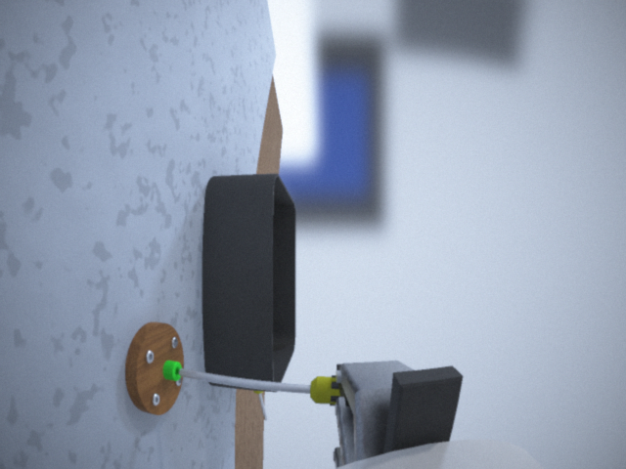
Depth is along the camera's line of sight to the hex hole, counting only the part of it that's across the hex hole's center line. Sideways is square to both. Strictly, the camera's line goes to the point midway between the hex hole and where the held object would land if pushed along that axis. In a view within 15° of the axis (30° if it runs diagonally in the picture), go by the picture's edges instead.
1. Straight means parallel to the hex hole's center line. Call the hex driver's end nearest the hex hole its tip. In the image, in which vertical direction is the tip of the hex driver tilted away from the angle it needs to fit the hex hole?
Up
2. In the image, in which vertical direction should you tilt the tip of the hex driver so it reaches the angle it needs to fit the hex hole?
Down
